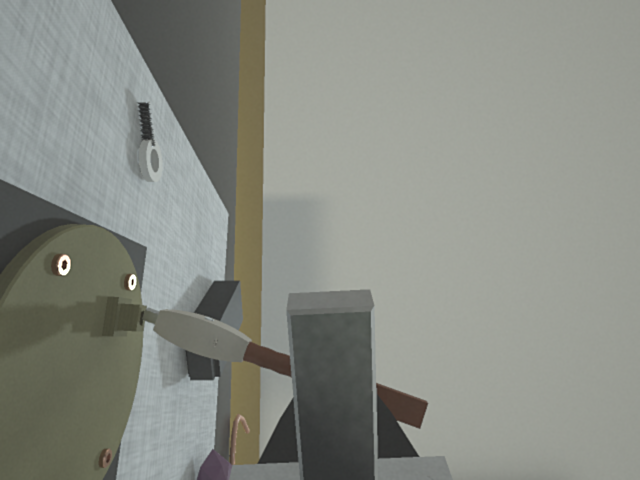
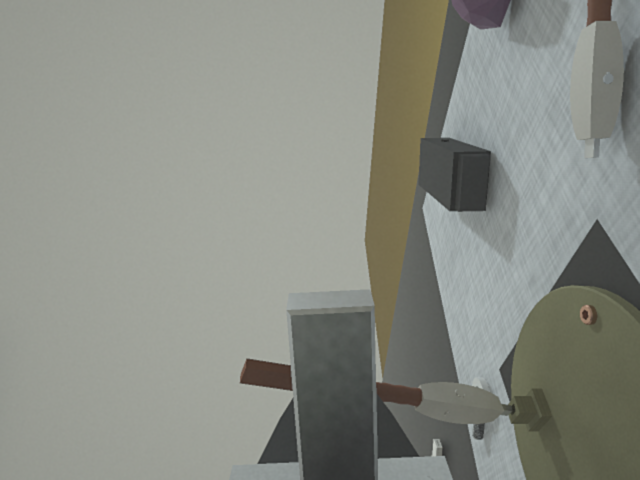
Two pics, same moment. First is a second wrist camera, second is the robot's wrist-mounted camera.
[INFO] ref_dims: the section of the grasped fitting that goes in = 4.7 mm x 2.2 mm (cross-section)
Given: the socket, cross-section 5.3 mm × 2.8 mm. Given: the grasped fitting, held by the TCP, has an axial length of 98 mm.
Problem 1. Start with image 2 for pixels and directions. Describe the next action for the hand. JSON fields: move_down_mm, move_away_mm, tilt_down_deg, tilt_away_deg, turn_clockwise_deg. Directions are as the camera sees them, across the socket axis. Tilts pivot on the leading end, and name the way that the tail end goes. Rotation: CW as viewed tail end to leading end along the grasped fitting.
{"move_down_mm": -0.3, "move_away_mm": -1.4, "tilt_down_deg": 7, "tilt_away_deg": 14, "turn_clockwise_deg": 7}
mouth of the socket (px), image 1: (141, 318)
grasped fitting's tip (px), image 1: (144, 314)
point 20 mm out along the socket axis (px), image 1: (200, 321)
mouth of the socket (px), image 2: (512, 410)
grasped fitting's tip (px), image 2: (508, 411)
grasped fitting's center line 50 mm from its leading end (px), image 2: (382, 392)
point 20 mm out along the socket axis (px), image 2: (457, 409)
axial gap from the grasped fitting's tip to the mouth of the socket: 0.8 mm
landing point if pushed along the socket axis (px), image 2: (510, 411)
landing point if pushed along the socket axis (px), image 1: (142, 313)

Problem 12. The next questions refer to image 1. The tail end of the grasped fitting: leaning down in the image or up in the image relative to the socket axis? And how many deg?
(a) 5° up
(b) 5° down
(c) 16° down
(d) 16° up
c

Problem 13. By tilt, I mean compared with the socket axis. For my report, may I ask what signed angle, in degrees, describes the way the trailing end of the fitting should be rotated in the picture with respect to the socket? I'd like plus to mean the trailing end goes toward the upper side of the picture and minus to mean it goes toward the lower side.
+16°
